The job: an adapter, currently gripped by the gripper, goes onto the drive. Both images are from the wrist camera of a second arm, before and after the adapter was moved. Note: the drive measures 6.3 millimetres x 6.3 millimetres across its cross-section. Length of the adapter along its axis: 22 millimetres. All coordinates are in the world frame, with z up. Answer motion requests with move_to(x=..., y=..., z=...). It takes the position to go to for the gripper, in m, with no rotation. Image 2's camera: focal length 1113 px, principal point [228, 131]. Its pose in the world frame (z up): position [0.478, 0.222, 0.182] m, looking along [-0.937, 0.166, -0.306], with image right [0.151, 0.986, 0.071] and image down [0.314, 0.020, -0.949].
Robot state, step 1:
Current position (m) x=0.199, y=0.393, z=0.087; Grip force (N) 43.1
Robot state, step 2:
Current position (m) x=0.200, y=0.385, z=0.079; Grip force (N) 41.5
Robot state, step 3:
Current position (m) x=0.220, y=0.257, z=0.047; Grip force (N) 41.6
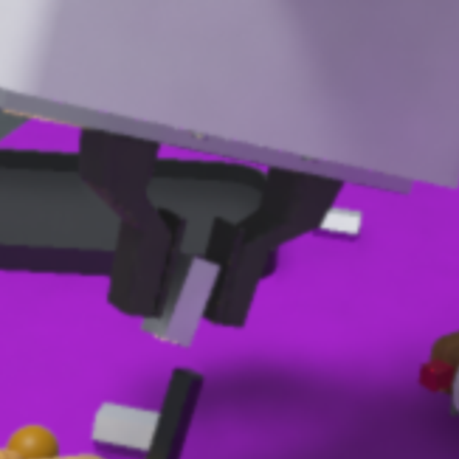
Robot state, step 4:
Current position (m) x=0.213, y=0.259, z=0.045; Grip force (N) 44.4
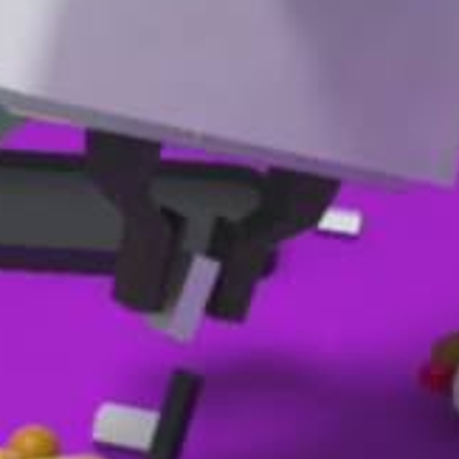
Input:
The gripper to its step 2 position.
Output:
move_to(x=0.200, y=0.385, z=0.079)
